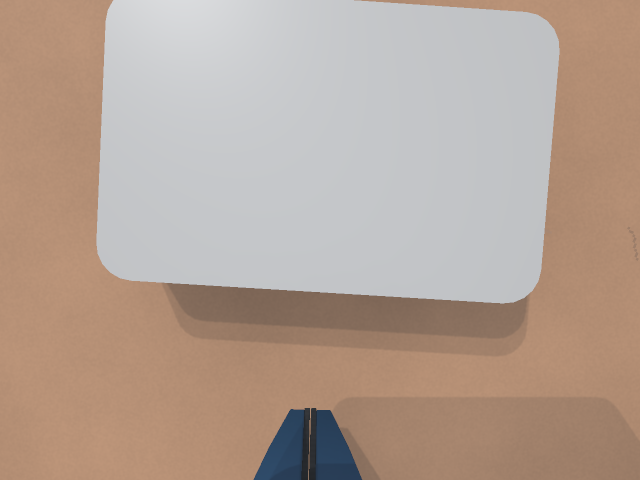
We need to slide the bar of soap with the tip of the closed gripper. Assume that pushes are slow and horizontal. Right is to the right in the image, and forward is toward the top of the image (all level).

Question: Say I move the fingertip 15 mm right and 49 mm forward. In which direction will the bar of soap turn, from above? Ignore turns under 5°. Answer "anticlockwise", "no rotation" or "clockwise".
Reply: anticlockwise

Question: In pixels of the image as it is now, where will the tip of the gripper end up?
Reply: (381, 200)

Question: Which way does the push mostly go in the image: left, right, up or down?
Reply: up

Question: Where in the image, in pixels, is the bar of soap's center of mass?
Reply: (325, 156)
